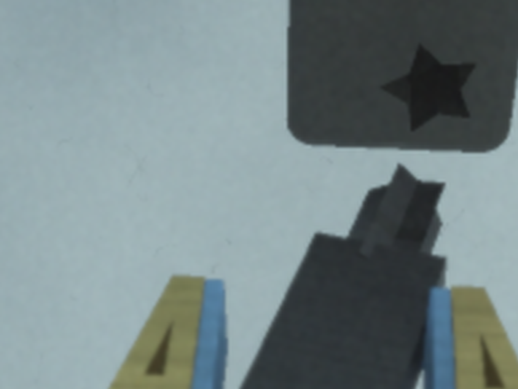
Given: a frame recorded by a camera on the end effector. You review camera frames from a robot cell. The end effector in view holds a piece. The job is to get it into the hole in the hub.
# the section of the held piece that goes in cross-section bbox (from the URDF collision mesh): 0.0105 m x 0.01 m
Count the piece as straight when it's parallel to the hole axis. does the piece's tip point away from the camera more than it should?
no
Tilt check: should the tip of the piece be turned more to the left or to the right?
left
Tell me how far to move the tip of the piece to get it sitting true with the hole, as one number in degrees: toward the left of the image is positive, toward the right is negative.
15°
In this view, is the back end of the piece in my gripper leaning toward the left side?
Yes
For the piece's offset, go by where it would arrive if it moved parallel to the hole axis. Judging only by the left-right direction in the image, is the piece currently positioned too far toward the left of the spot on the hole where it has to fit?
Yes
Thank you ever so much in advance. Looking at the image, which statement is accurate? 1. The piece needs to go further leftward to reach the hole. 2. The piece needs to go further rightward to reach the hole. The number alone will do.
2
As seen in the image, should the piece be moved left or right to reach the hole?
Right
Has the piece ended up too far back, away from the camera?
Yes
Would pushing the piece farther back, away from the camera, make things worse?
Yes
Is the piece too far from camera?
Yes
